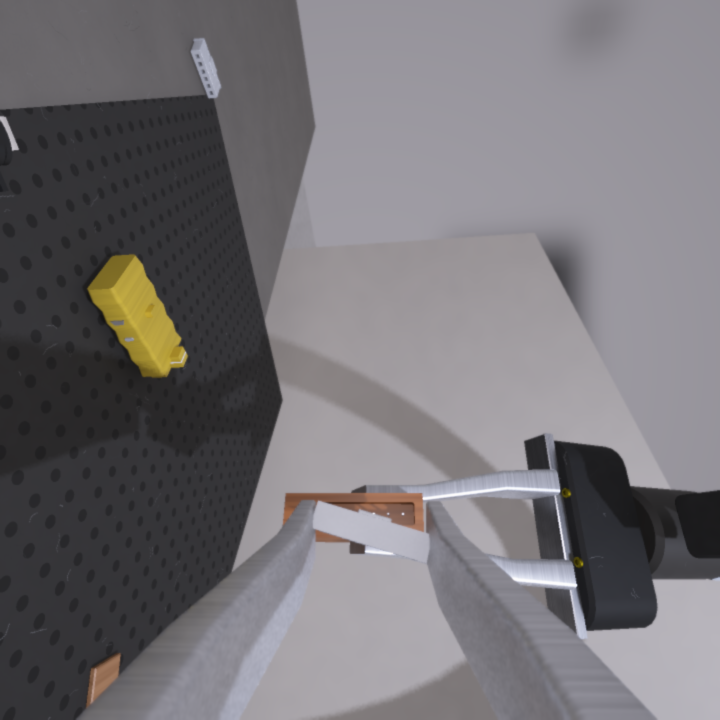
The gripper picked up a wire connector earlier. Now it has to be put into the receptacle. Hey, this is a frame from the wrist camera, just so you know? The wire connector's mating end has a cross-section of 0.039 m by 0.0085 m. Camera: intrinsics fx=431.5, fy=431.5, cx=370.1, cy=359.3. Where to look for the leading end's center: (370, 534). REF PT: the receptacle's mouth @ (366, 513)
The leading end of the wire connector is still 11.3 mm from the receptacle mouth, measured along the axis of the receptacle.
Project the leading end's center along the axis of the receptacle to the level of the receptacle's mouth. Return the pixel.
(372, 535)

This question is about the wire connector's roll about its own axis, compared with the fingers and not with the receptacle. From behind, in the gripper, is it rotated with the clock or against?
with

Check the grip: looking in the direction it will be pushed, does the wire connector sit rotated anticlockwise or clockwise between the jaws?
It sits rotated clockwise between the jaws.

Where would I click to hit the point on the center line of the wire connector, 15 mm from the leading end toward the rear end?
(370, 531)

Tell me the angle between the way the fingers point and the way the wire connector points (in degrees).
24°

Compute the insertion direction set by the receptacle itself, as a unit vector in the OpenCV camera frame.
[0.05, 0.42, 0.91]

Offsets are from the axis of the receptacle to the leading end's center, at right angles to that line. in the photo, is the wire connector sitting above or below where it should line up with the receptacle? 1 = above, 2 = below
2

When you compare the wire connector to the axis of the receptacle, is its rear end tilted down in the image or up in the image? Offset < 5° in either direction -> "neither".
neither

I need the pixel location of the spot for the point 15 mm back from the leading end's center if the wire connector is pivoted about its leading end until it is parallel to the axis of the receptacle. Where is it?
(368, 531)

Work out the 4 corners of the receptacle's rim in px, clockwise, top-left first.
(319, 501), (414, 502), (415, 525), (317, 524)

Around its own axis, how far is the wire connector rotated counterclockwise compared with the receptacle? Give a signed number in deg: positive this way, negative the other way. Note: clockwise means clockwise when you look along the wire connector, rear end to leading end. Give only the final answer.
-15

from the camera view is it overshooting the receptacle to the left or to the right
to the right

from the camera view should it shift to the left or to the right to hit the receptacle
to the left

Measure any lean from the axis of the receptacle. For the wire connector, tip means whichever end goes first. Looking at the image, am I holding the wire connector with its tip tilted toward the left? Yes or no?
Yes

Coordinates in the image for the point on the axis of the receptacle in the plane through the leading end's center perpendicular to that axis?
(364, 510)
